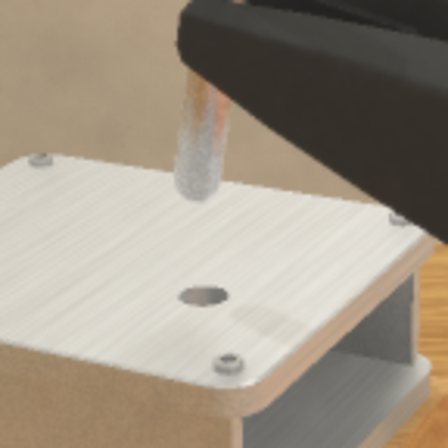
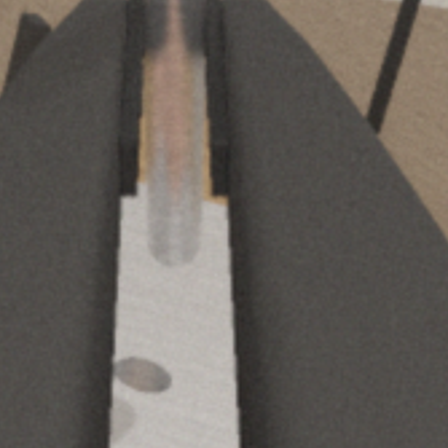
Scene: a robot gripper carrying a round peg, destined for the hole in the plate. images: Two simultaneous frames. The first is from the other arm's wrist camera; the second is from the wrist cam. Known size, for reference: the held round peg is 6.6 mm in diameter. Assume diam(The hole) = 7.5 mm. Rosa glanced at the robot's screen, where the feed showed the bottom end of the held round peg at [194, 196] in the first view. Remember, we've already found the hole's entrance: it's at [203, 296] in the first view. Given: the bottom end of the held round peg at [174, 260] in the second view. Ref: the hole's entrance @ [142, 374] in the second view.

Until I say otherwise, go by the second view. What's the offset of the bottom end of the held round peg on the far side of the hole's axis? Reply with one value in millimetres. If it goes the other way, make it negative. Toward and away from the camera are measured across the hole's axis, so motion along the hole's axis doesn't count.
0.8
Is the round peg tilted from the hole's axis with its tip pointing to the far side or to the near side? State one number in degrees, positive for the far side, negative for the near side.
17.9
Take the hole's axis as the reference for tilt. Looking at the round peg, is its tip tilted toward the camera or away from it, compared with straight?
away
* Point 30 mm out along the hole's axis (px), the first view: [195, 96]
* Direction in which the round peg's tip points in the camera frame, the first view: [-0.15, 0.67, 0.73]
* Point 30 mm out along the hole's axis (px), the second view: [205, 150]
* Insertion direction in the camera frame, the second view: [-0.25, 0.95, 0.19]
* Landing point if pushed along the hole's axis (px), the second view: [143, 371]
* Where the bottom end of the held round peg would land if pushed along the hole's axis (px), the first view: [199, 295]
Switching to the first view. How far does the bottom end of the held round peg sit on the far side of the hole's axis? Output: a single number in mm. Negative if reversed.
0.4
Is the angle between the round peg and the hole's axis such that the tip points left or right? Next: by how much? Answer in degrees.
Left, 8.1°
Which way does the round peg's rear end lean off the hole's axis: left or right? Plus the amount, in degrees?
Right, 8.1°
